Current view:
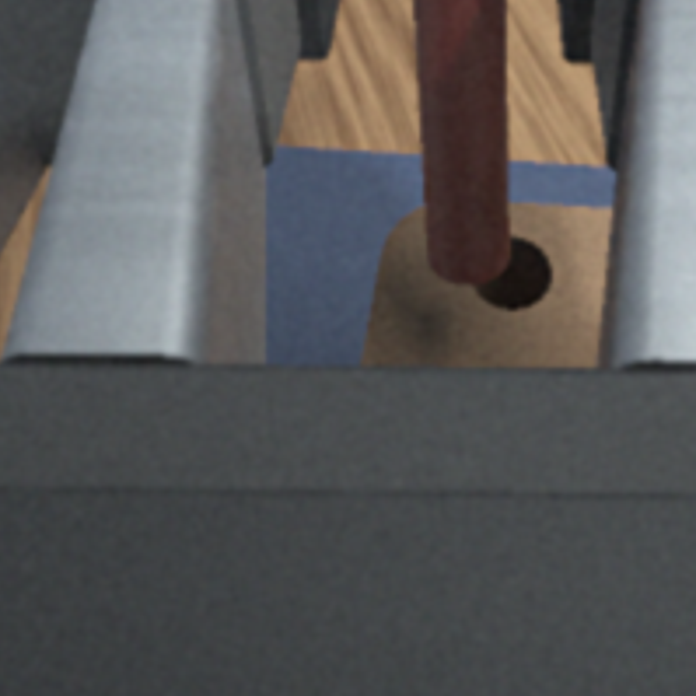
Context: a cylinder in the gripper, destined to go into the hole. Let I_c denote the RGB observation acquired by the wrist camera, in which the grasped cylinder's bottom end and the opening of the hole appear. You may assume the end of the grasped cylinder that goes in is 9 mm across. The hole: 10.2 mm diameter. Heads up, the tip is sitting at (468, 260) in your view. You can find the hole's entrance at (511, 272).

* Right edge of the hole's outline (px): (552, 273)
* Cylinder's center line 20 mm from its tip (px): (463, 107)
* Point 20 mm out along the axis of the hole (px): (516, 163)
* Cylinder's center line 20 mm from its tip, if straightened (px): (470, 134)
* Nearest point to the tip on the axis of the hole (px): (514, 203)
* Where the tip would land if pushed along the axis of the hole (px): (468, 329)
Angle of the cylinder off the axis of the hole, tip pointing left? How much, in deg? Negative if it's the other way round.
-2.4
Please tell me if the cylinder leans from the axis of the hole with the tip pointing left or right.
Right
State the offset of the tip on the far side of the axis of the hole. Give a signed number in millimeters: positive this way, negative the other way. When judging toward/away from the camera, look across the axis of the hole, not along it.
-7.6
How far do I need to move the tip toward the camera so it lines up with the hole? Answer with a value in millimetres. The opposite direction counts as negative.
-7.6
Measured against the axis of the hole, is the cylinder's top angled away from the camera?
Yes
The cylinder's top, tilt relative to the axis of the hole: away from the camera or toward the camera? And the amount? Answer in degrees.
Away, 11.0°
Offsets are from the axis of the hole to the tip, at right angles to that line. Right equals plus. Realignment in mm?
4.9 mm
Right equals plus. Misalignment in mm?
-4.9 mm
